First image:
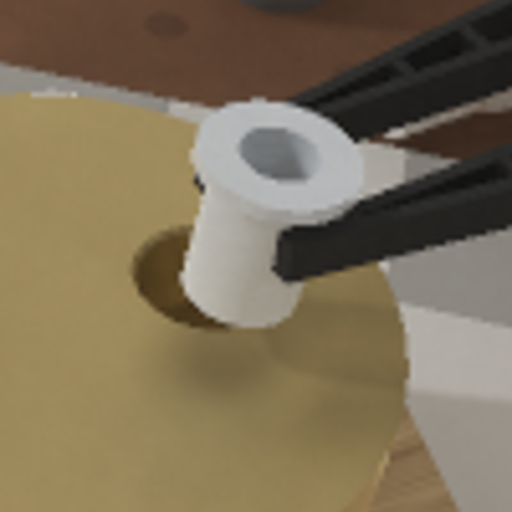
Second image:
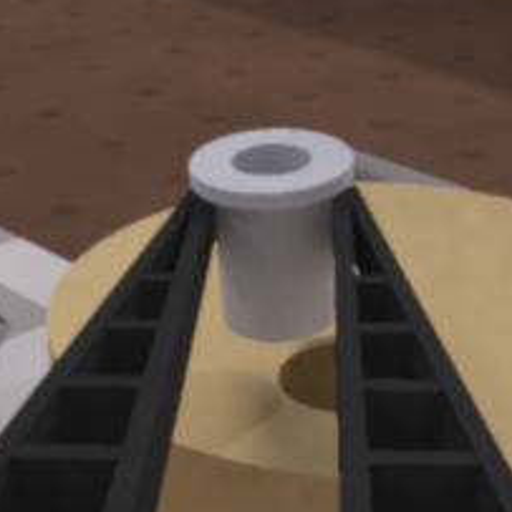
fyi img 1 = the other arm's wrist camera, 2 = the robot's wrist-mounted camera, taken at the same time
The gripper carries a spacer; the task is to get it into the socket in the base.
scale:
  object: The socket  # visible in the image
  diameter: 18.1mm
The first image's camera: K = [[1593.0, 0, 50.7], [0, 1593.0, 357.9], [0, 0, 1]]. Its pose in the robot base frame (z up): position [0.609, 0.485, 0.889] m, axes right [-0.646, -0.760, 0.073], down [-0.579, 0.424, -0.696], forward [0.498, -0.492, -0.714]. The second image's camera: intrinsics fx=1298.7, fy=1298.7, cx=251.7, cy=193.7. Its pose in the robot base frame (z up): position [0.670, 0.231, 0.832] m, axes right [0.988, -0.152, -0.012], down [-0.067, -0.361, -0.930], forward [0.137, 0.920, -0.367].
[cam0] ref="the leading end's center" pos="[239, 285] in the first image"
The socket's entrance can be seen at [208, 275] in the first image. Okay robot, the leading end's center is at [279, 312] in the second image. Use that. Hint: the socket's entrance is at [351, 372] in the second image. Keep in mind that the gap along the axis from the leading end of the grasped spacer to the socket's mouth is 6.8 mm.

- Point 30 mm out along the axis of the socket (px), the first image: [246, 80]
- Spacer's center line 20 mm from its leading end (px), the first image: [280, 155]
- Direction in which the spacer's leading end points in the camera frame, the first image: [-0.14, 0.68, 0.72]
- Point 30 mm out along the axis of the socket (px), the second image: [356, 138]
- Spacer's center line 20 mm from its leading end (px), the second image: [271, 161]
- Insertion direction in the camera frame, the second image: [0.01, 0.93, 0.37]
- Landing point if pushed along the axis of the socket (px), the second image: [279, 361]
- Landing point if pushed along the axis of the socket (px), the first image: [231, 326]
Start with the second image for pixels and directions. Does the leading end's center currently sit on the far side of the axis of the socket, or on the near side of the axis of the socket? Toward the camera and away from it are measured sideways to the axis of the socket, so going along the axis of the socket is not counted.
Far side
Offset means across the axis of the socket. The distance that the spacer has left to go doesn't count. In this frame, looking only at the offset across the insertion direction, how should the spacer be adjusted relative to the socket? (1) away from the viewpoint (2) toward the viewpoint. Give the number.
2
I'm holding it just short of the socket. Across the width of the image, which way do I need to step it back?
To the right.
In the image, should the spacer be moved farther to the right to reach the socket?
Yes
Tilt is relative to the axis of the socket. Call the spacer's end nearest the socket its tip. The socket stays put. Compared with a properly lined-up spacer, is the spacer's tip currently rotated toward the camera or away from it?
The tip is rotated 3° away from the camera.
